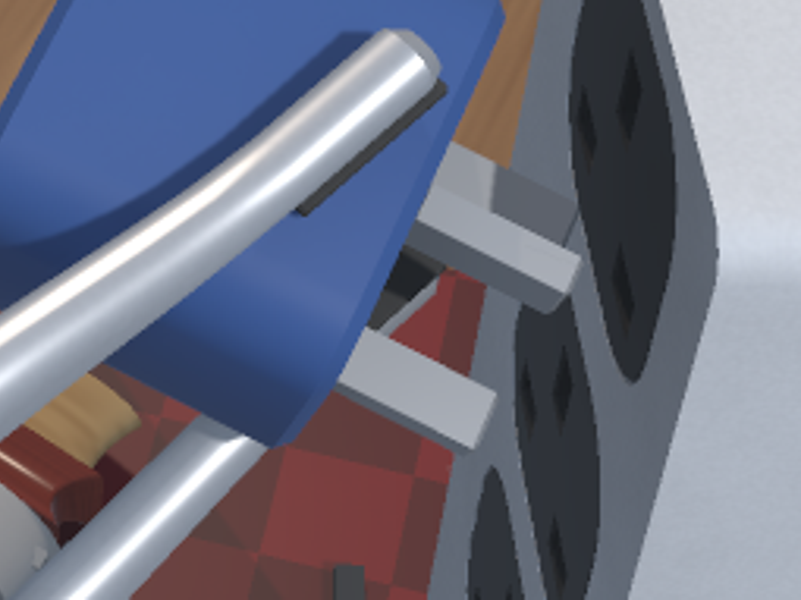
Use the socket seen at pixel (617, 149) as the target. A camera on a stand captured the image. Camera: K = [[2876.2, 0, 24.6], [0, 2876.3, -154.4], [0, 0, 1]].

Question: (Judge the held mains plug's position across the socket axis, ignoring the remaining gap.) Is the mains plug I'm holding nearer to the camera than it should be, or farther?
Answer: It's nearer than it should be.
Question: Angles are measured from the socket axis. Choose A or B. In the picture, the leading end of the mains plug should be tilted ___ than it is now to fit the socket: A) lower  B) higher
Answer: B
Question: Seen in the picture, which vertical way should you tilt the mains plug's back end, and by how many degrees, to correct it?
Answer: Down, 27°
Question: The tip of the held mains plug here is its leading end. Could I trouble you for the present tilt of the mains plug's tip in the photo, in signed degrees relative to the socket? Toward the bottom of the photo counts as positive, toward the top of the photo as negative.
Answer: +27°
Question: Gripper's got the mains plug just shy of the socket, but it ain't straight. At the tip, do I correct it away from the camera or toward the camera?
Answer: Away
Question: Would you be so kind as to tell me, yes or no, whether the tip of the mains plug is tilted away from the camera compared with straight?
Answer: No
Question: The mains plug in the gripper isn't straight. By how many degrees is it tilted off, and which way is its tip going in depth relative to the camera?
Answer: 5°, tip toward the camera
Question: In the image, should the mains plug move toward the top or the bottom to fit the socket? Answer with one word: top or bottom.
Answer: top
